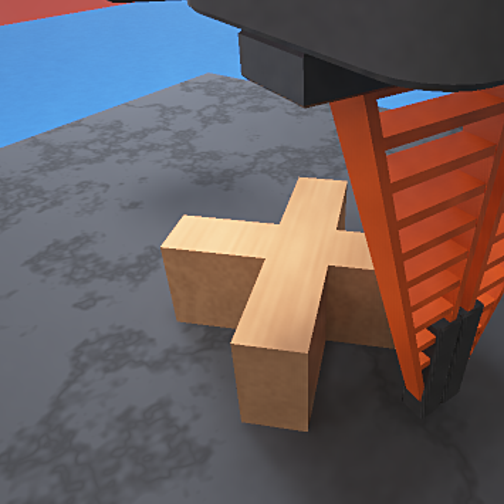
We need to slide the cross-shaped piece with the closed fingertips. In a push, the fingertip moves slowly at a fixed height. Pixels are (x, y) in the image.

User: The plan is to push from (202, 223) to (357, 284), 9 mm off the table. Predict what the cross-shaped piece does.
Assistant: It slides, and turns clockwise by about 35° (seen from above).
